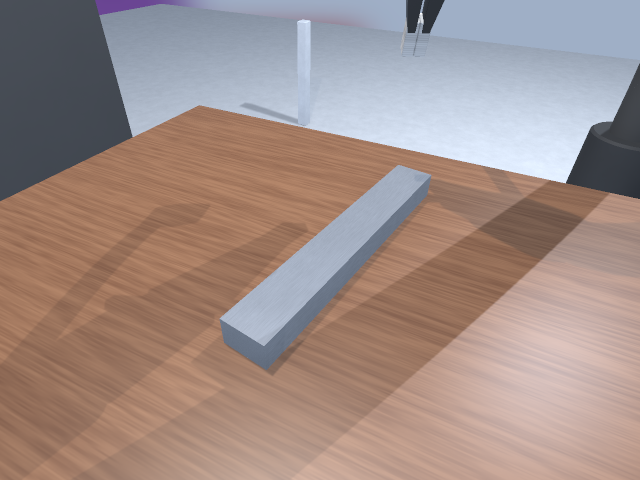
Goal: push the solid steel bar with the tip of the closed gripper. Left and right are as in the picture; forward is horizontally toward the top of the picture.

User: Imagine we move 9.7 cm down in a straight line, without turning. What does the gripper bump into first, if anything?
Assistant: Nothing
